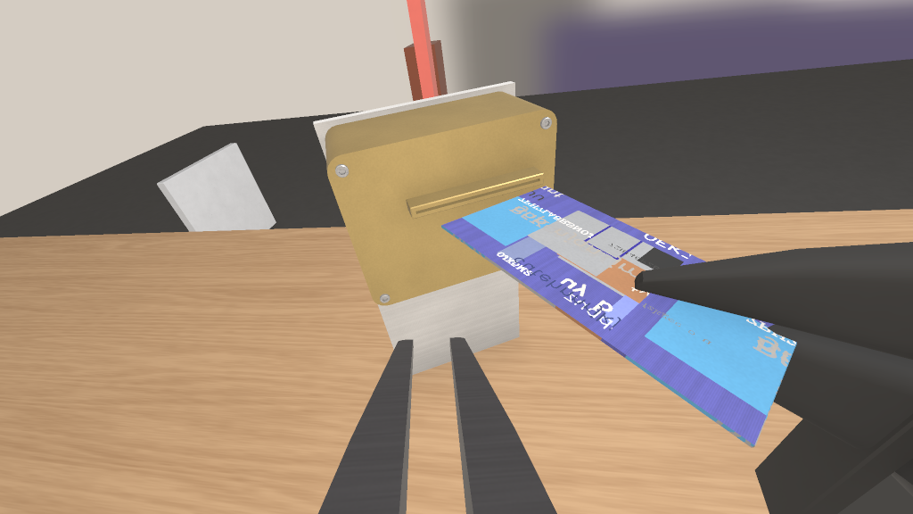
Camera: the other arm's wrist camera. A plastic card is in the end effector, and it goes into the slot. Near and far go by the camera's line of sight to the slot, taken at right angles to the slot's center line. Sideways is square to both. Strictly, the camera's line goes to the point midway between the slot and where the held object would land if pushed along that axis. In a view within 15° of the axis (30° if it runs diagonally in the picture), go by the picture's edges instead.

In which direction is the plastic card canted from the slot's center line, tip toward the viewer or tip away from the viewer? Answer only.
toward

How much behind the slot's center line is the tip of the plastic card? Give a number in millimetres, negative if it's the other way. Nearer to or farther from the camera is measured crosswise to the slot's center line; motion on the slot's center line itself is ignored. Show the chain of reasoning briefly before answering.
Tip at (499, 204), slot at (480, 195)
Gap along the axis ≈ 18.6 mm
Pushed straight in, it lands at (480, 184)
Its miss has a component of 7.8 px toward the viewer
Scale that way ≈ 2.1 px/mm
Offset = 7.8 / 2.1 = 3.7 mm
So: -3.7

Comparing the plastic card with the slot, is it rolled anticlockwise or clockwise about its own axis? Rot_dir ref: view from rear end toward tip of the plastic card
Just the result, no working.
clockwise

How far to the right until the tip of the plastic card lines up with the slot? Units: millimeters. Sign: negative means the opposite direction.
-3.1

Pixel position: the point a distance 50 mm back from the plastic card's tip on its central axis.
(630, 278)

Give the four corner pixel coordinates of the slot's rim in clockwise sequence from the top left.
(418, 210), (537, 179), (537, 181), (419, 213)

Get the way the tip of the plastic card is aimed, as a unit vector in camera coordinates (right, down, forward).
[-0.66, -0.50, 0.57]
